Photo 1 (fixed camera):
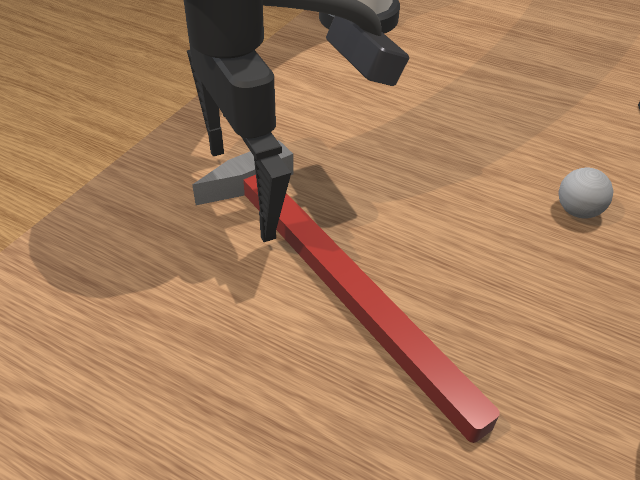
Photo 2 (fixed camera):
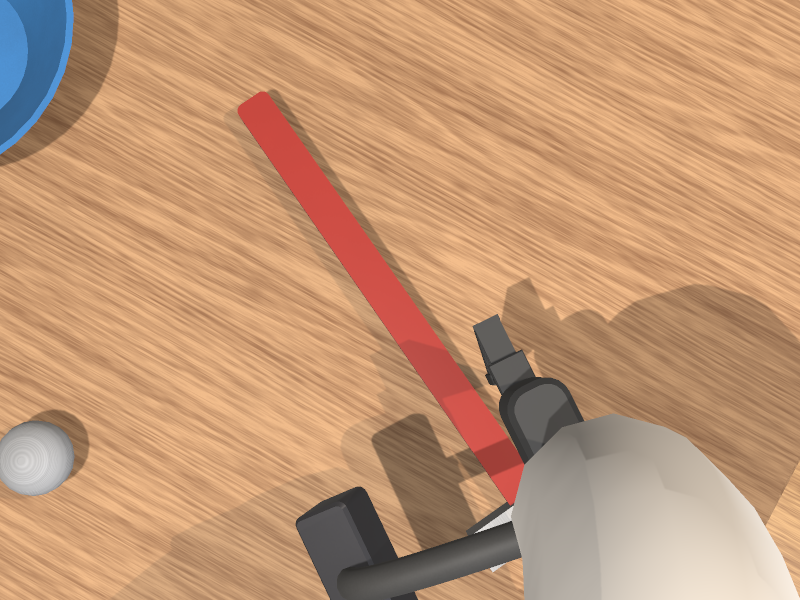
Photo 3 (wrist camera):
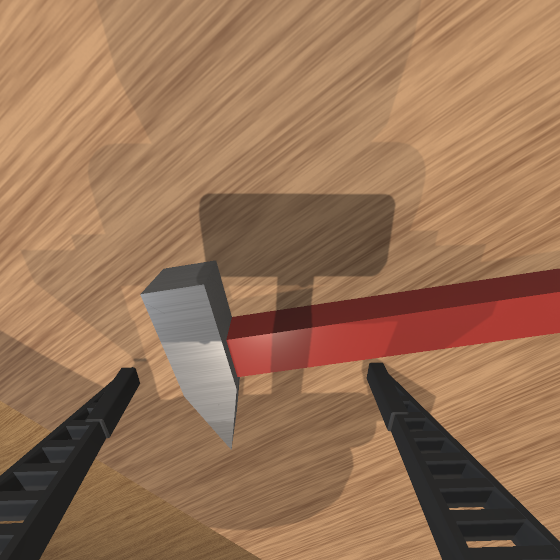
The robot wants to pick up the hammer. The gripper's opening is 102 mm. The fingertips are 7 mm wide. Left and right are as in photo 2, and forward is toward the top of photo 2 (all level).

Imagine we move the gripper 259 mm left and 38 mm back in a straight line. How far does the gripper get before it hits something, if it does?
About 10 mm
